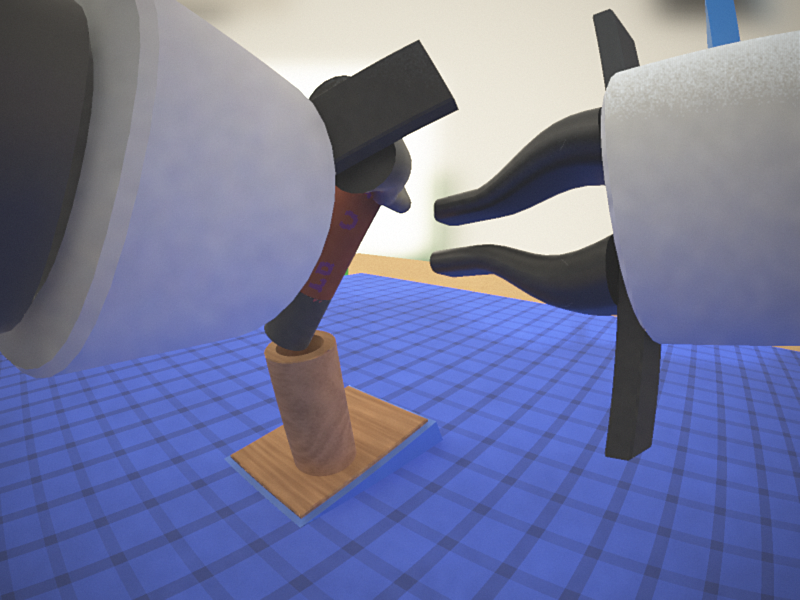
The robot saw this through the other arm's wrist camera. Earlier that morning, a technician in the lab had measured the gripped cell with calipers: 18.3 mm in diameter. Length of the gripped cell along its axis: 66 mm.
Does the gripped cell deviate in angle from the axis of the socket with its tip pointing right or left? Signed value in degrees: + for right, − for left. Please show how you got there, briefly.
Tip at [286, 336]
50 mm back along its center line: [343, 219]
If it were straight, that would be at [261, 204]
The difference has a component of 77.1 px right
At about 2.92 px/mm, that's 77.1 / 2.92 = 26.4 mm
Its tail end leans asin(26.4 / 50) = 32° that way, so its tip points left
Final answer: -32

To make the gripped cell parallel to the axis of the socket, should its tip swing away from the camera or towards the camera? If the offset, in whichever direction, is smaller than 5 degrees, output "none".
Towards

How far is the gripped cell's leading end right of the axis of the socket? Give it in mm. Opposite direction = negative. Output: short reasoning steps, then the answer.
Tip at [286, 336], socket at [299, 344]
Gap along the axis ≈ 5.0 mm
Pushed straight in, it lands at [288, 348]
Its miss has a component of 11.4 px left
Scale that way ≈ 2.58 px/mm
Offset = 11.4 / 2.58 = 4.4 mm
Final answer: -4.4
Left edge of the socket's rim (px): [275, 349]
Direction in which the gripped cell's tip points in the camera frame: [-0.48, 0.82, 0.32]
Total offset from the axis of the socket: 4.5 mm
